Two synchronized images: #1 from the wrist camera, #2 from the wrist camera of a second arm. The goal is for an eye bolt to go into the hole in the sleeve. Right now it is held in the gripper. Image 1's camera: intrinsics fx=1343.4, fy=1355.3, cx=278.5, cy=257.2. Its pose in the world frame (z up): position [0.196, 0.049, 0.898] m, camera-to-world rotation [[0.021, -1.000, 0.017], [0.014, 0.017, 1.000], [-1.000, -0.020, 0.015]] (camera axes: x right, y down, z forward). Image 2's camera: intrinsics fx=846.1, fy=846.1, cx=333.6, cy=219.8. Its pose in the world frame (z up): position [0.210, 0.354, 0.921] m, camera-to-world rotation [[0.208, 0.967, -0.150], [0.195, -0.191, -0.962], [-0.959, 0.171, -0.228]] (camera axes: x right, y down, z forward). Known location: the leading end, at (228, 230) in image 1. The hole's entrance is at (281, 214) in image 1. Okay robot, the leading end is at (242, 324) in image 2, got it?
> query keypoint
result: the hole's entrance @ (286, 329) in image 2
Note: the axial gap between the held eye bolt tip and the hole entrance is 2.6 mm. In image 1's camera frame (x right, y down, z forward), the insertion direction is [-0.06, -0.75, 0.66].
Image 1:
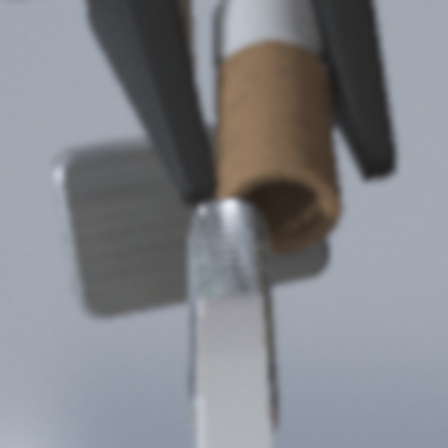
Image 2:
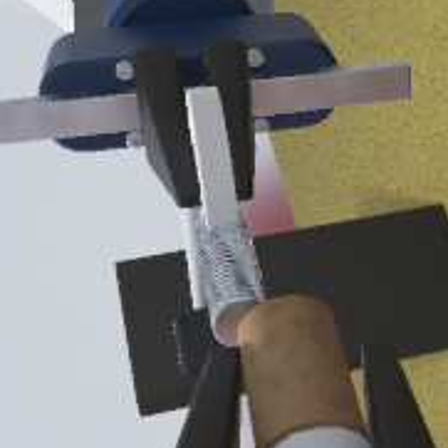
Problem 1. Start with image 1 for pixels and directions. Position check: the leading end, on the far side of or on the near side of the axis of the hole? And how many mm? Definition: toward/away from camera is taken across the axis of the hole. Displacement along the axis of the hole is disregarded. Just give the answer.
near side, 0.5 mm
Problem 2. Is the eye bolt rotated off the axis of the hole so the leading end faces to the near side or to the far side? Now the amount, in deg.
far side, 11°
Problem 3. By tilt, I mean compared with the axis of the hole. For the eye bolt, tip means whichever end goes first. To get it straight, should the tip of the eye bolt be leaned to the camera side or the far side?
Lean it 11° to the camera side.
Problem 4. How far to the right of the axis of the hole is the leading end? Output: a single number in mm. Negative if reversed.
-6.8
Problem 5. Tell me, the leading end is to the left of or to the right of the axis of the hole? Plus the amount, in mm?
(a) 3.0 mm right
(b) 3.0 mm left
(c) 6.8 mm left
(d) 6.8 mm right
c
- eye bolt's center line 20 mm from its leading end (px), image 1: (231, 335)
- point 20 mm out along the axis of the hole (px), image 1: (291, 339)
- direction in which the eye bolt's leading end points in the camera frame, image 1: [-0.05, -0.61, 0.79]
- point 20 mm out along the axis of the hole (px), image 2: (268, 248)
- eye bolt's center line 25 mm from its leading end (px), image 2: (226, 248)
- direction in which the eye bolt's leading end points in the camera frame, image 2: [0.21, 0.46, -0.86]
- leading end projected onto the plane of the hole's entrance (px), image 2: (244, 336)
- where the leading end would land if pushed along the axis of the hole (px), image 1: (227, 214)
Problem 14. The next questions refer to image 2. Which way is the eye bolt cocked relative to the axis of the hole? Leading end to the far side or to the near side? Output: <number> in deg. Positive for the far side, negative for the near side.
-11
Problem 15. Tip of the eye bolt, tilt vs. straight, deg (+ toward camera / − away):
11°
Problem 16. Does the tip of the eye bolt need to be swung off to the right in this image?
No.
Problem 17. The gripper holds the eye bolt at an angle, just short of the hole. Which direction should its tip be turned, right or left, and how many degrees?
Left, 2 degrees
